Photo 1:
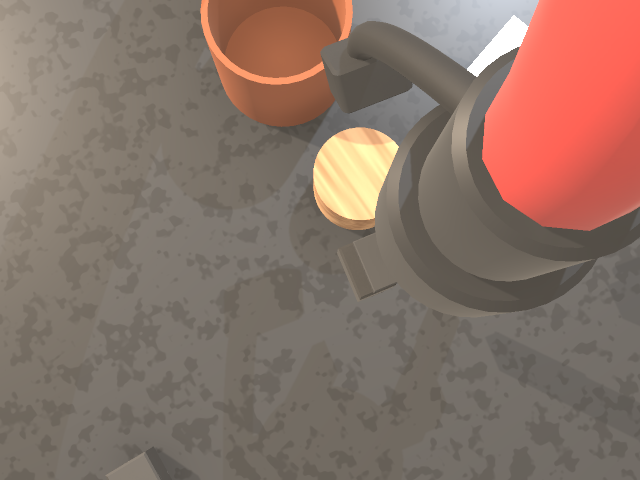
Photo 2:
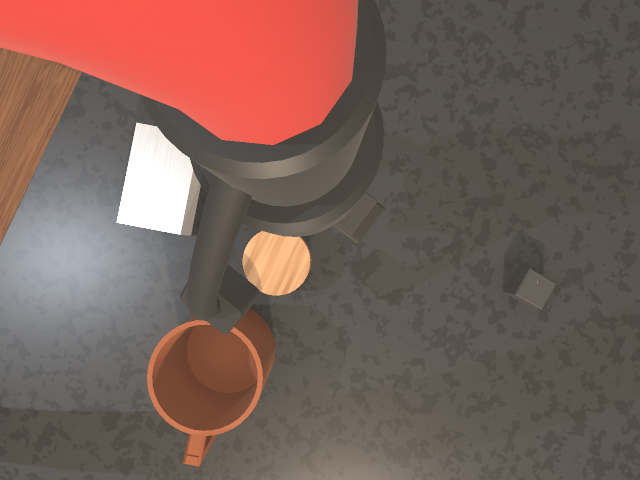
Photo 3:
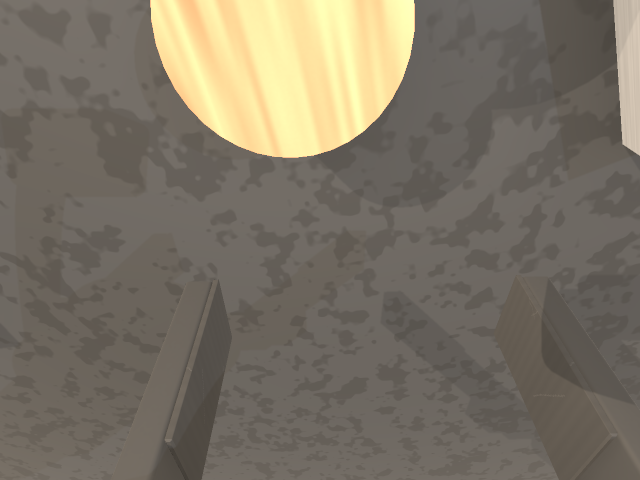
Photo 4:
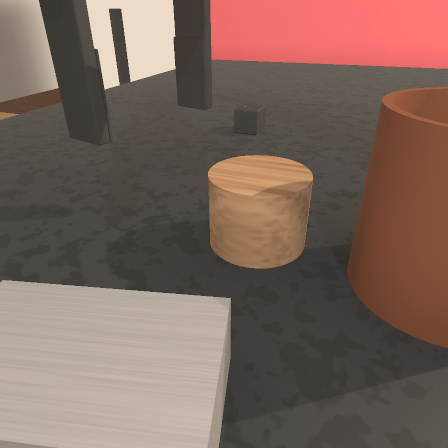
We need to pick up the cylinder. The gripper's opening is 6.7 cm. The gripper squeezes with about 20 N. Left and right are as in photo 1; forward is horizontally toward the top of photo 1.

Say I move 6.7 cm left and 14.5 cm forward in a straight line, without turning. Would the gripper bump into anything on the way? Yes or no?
Yes
